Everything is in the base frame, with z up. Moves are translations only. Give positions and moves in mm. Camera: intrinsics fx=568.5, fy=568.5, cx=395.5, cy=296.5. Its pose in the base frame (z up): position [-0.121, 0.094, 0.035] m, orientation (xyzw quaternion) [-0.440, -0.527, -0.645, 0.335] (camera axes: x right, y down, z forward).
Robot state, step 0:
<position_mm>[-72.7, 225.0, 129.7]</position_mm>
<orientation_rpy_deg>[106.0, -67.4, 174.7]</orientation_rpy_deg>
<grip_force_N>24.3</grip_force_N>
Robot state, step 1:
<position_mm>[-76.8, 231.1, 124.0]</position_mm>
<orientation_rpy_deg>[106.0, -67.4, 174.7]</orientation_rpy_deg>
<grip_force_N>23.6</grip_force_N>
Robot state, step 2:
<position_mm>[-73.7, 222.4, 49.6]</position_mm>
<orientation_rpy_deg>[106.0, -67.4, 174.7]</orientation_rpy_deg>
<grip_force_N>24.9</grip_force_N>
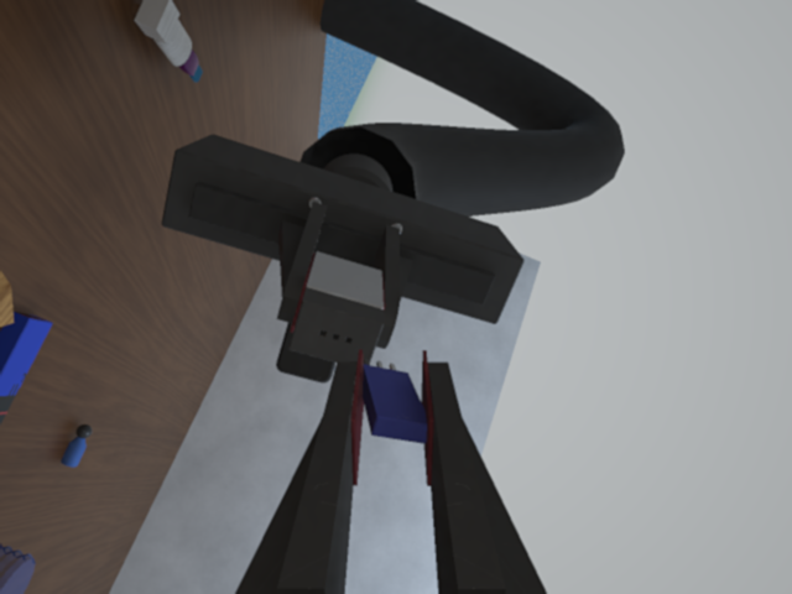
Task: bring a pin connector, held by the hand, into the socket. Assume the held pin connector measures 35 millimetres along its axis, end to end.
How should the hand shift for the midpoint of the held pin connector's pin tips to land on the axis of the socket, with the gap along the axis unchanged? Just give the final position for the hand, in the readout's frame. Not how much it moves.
[-74.2, 220.7, 37.3]

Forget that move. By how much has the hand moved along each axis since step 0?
[-1.0, -2.6, -80.1]
